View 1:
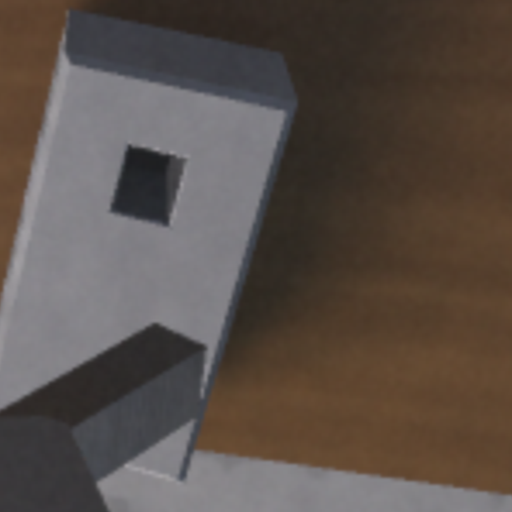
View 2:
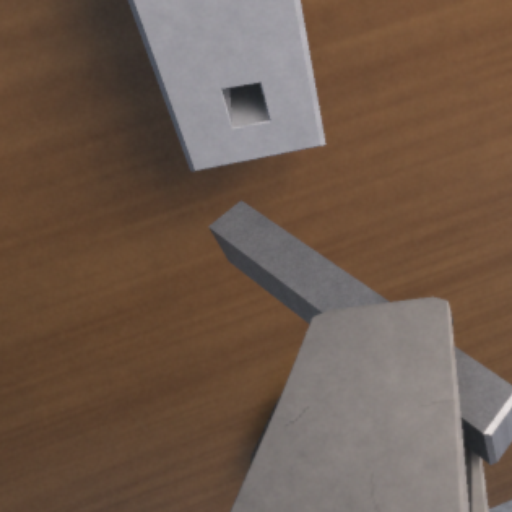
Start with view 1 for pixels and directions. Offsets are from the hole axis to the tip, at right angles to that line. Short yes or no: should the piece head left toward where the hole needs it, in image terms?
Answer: Yes
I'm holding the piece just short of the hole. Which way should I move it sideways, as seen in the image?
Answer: Left.
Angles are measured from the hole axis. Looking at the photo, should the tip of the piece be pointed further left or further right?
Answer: It should be pointed further left.
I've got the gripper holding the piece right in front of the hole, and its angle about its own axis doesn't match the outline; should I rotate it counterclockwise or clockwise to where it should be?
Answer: Rotate it 7° clockwise.
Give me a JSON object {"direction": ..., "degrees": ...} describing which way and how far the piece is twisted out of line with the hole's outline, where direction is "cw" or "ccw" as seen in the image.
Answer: {"direction": "ccw", "degrees": 7}
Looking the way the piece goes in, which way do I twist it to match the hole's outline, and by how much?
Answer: Clockwise, 7°
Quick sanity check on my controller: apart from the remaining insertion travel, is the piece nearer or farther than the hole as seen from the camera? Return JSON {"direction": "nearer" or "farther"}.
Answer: {"direction": "farther"}
